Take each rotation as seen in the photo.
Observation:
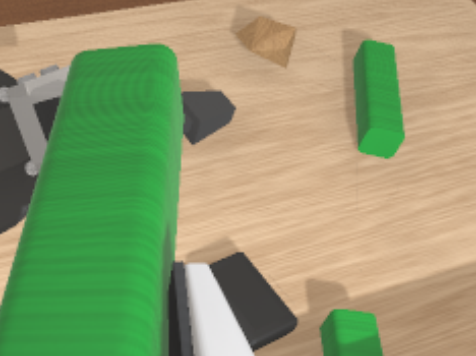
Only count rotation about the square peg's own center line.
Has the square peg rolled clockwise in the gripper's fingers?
No
